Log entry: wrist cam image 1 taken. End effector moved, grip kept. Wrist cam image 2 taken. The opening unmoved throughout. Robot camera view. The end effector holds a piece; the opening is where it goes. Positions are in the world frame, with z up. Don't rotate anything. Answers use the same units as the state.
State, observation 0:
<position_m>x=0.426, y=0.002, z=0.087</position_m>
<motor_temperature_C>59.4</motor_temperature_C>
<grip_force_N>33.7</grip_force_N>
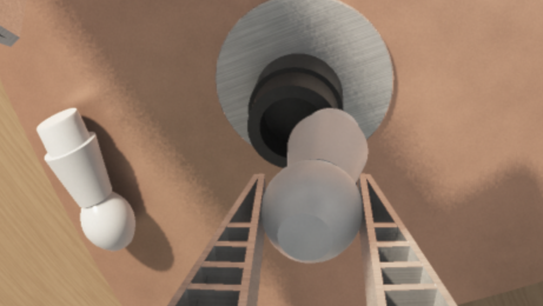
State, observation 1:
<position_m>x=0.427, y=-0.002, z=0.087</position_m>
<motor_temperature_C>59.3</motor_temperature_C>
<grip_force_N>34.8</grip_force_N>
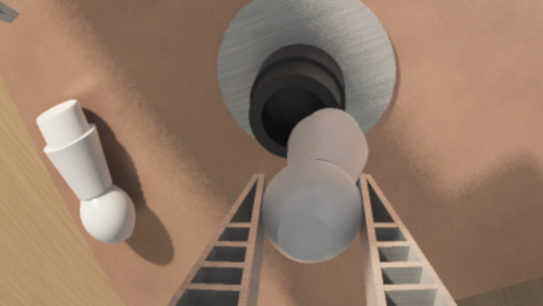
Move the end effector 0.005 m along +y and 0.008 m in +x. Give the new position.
x=0.435, y=0.003, z=0.087
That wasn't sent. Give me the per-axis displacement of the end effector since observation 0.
x=0.001, y=-0.004, z=0.000
